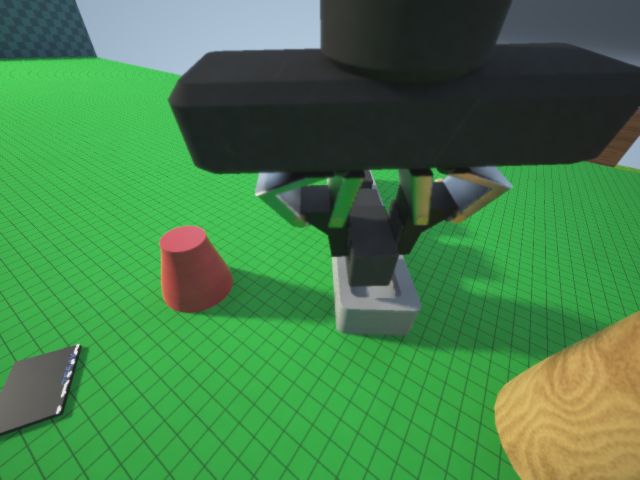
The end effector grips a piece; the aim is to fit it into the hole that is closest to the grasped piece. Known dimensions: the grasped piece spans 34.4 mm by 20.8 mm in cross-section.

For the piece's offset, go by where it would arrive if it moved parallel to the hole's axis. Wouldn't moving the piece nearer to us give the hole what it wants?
No
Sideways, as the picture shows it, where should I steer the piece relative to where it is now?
Further right
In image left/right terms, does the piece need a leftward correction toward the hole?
No
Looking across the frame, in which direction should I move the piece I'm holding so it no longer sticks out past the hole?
To the right.
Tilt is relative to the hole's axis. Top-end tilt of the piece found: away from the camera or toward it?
The top end is tilted 9° toward the camera.
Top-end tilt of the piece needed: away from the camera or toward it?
The top end needs tilting 9° away from the camera.
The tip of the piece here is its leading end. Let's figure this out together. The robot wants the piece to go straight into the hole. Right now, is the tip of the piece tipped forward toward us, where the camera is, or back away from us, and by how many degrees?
Back away from us, 9 degrees.
